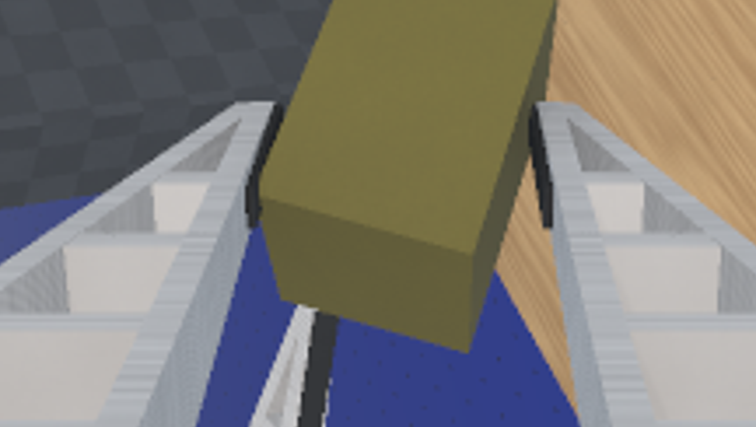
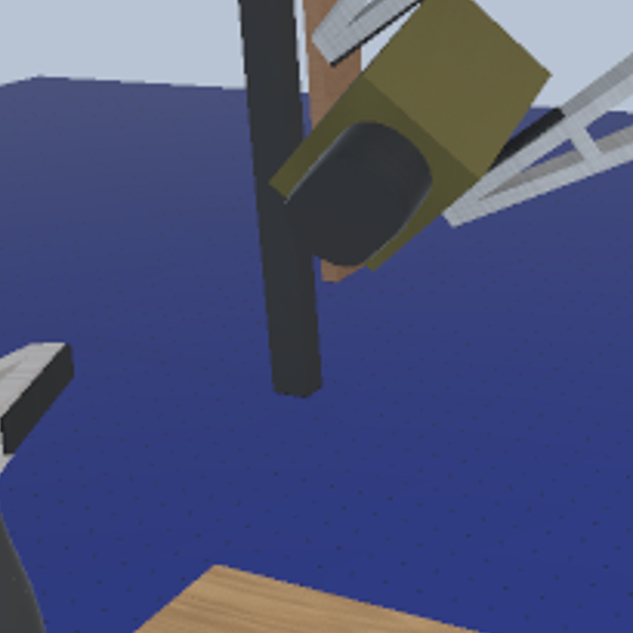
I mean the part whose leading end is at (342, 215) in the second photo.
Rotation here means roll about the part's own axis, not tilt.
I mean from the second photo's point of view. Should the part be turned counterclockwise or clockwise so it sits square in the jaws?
Clockwise

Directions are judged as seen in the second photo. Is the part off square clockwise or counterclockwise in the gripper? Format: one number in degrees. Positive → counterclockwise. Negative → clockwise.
17

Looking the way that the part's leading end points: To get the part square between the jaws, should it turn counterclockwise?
Yes

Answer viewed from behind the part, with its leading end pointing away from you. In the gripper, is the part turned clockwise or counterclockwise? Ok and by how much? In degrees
17 deg clockwise
